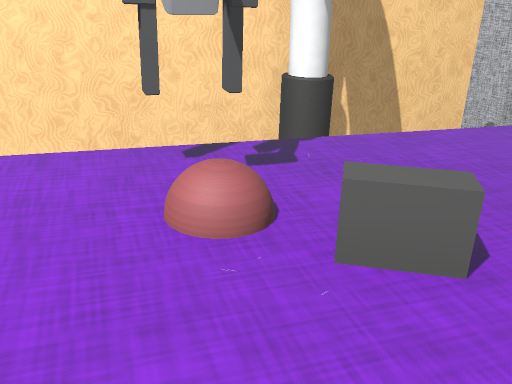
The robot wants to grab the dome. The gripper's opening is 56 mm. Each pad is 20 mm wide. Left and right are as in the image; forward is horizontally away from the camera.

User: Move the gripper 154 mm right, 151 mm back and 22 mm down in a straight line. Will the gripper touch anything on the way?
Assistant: Yes
